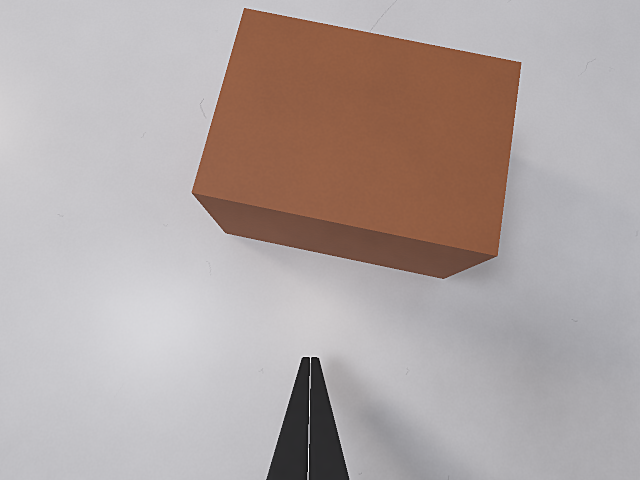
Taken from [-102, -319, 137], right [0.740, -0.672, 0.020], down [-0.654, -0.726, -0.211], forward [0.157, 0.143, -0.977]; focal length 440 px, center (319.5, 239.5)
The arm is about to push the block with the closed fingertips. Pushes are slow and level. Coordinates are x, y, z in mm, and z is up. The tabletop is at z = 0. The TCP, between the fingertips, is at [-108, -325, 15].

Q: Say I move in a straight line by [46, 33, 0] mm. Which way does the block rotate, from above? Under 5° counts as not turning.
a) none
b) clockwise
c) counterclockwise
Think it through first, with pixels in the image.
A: The push goes from [310, 369] to [351, 173].
In the image, it goes mostly up.
The center of mass is at [354, 158]. Projected to the push's height, it's at [353, 166].
The push's line passes through the center of mass.
Pushing up, through the center of mass, slides it with almost no turn.
Answer: a

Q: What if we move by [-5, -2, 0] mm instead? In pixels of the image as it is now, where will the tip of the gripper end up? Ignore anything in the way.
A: [300, 389]
